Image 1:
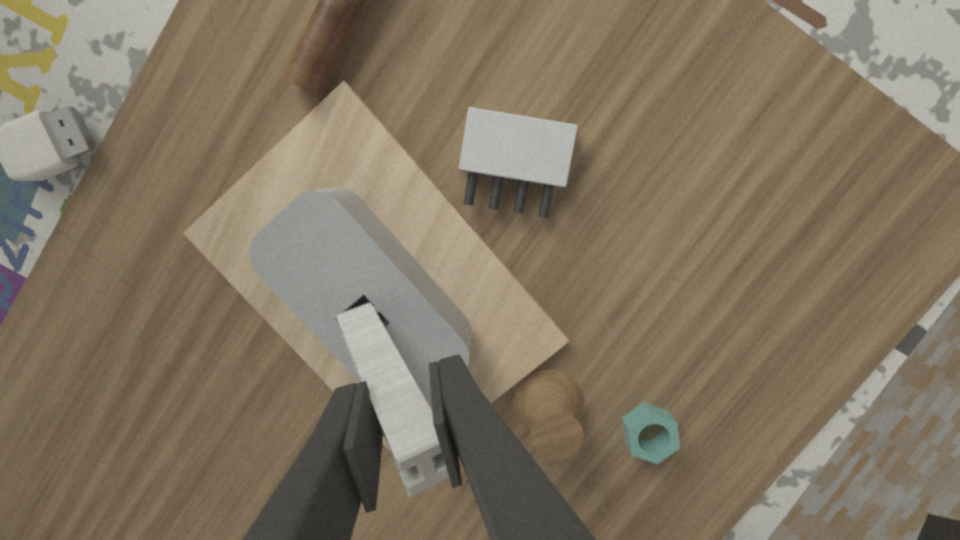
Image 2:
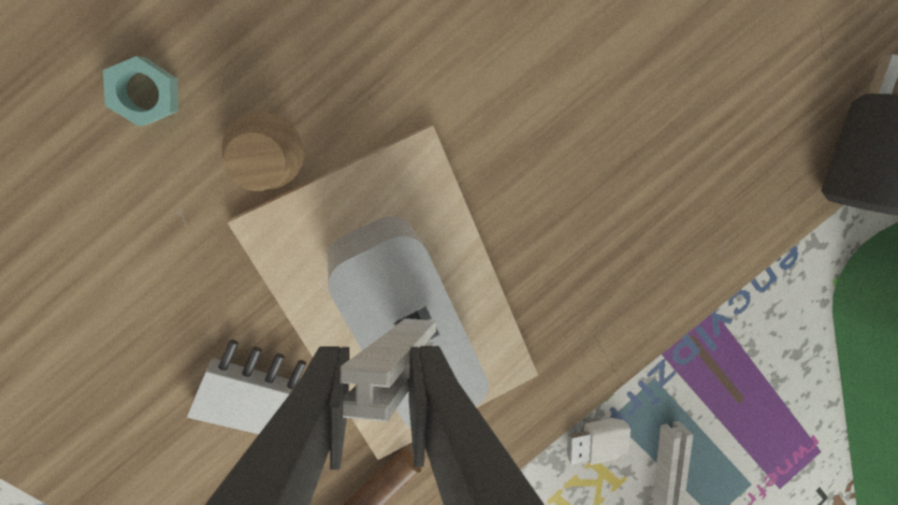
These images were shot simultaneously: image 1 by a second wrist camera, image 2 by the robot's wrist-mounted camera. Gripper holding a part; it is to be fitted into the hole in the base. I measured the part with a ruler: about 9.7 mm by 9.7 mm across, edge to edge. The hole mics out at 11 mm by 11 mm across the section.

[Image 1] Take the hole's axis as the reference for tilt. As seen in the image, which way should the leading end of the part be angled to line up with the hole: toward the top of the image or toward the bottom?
bottom
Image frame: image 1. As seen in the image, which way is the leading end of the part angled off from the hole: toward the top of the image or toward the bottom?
top
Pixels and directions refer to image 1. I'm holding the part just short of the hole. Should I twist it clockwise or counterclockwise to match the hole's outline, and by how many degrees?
Counterclockwise, 27.0 degrees.
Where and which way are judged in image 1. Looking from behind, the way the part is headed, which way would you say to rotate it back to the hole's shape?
Counterclockwise.
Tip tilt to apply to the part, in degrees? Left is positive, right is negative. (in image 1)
-25.2°
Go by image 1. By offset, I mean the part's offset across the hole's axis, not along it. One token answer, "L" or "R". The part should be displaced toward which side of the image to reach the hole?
R
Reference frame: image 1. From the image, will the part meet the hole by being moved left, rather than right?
No
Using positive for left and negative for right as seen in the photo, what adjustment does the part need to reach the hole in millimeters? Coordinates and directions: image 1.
-1 mm
